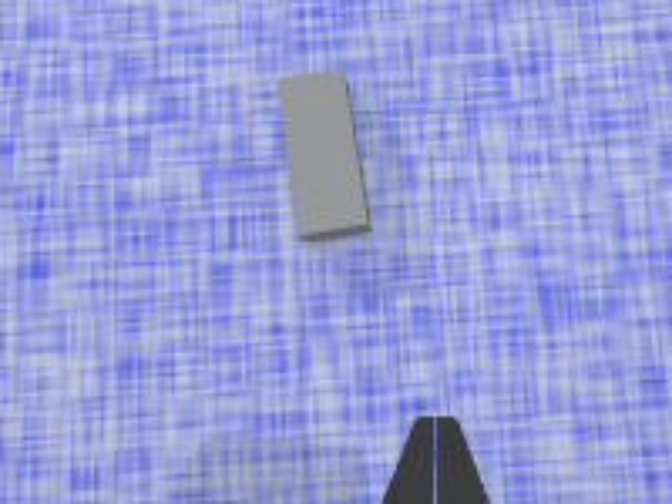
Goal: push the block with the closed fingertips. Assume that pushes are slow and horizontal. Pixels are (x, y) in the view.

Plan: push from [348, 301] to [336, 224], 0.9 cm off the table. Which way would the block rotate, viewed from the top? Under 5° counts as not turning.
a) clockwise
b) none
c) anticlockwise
b
